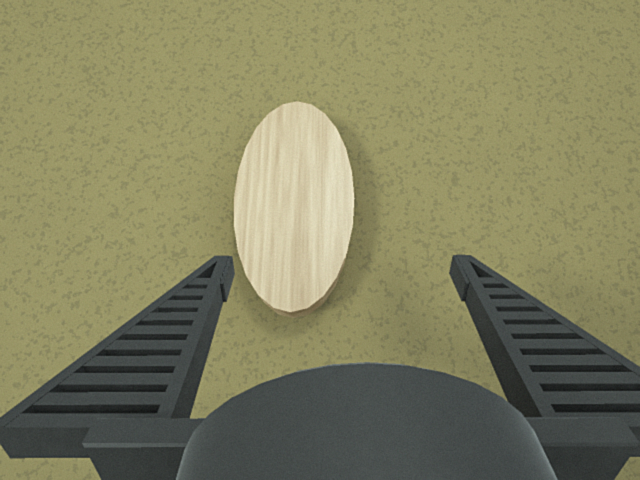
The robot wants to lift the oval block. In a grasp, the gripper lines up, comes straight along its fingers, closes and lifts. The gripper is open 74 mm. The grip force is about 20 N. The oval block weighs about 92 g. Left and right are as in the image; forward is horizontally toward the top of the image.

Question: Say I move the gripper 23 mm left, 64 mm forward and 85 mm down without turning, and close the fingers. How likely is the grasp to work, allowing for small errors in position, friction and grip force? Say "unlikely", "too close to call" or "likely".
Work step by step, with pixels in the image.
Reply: Open fingertips: (230, 195) and (357, 194)
Their height above the table: 12 mm
Way in: clear.
The fingers overlap it by 23 mm from their tips.
Width at the pads: 65 mm
Once gripped, the pads press on it head-on.
Weight: about 92 g
Center of mass: (295, 206)
The pads can hold that.
Answer: likely
